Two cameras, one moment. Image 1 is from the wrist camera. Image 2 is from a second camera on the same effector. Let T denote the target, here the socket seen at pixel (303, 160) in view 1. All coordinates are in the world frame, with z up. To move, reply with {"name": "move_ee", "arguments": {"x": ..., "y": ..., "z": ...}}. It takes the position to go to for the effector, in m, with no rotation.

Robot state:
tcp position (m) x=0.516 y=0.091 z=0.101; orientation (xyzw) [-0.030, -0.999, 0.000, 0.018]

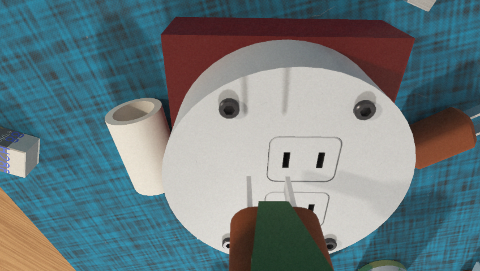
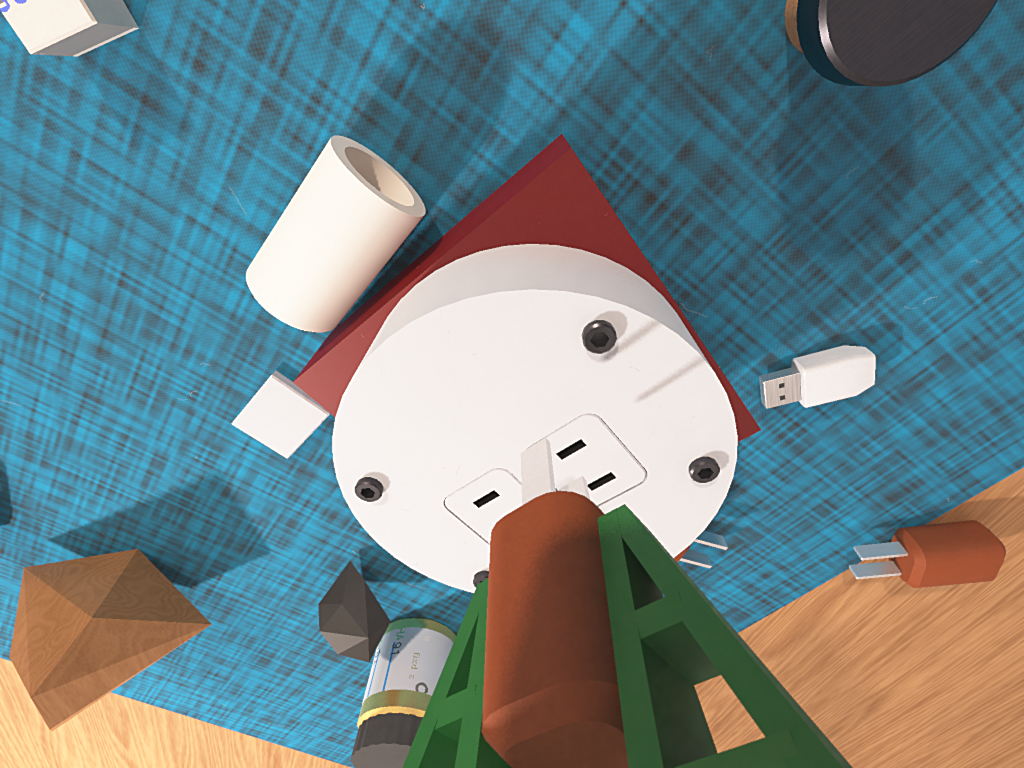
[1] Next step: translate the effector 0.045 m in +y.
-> {"name": "move_ee", "arguments": {"x": 0.516, "y": 0.136, "z": 0.101}}
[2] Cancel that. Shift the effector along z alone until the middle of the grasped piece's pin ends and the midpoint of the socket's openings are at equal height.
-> {"name": "move_ee", "arguments": {"x": 0.516, "y": 0.091, "z": 0.088}}
